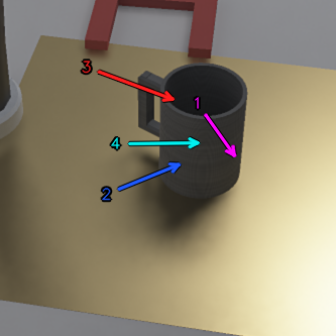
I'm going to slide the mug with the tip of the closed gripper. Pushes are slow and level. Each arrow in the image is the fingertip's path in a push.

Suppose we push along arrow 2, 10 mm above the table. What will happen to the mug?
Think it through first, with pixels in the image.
The push goes from (119, 189) to (178, 164).
In the image, it goes mostly right.
The center of mass is at (195, 133). Projected to the push's height, it's at (193, 158).
The push's line passes through the center of mass.
Pushing right, through the center of mass, slides it with almost no turn.
Answer: It slides along with almost no turn.
